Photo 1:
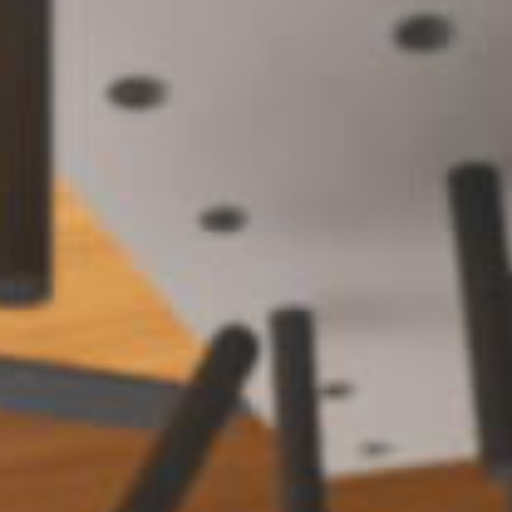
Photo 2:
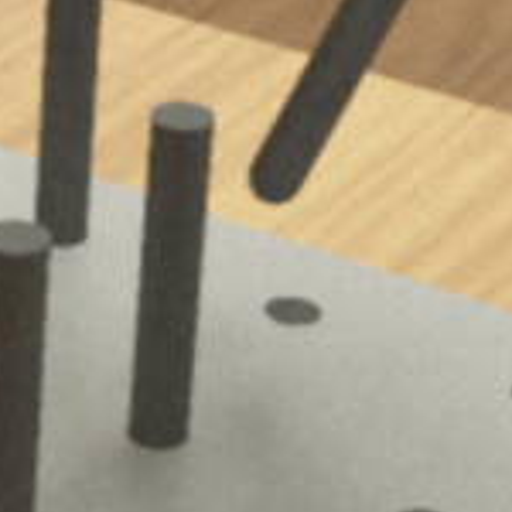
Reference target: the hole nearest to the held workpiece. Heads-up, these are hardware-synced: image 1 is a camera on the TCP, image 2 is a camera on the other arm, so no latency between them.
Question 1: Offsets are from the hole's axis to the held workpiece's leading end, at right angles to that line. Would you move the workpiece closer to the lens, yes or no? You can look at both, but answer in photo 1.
Yes

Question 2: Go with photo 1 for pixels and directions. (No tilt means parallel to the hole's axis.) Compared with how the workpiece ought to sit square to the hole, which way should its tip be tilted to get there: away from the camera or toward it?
Toward it

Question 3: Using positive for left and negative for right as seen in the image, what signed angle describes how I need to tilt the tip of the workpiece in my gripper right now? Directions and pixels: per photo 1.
28°

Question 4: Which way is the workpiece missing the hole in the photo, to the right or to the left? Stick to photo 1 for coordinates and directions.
It's missing it to the right.

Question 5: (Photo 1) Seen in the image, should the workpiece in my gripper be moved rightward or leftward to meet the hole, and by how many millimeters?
Leftward, 2 mm

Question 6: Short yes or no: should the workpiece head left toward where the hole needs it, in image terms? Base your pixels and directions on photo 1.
Yes
